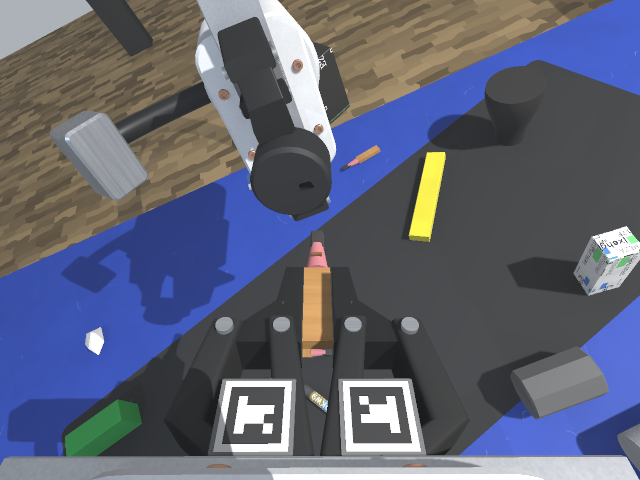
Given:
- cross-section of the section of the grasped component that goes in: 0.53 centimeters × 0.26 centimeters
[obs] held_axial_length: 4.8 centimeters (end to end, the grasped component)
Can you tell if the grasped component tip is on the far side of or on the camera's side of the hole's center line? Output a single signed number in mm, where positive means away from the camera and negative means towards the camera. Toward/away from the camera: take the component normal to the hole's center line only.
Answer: 15.3
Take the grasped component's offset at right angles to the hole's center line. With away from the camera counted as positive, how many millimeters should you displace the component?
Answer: -15.3 mm
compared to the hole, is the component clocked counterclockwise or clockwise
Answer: clockwise
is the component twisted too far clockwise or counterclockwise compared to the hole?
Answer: clockwise
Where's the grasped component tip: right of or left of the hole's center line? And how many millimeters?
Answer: 4.4 mm right
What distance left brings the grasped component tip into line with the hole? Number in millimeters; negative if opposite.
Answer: 4.4
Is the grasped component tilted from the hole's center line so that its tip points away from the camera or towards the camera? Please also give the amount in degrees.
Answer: 0°
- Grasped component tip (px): (316, 232)
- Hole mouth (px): (305, 186)
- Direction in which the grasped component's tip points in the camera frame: [-0.01, -0.68, 0.73]
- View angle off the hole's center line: 35°
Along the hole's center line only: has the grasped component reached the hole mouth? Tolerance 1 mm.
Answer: No
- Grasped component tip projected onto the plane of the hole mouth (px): (316, 218)
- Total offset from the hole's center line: 15.9 mm
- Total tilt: 0°
